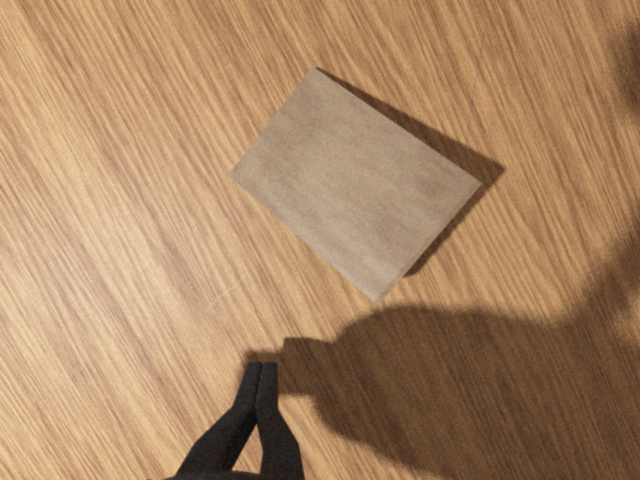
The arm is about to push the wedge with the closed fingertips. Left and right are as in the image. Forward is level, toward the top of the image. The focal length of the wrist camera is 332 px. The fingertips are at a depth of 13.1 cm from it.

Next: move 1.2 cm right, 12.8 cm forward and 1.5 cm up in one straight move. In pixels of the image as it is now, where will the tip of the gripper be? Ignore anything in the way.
(286, 1)

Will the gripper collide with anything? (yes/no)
no
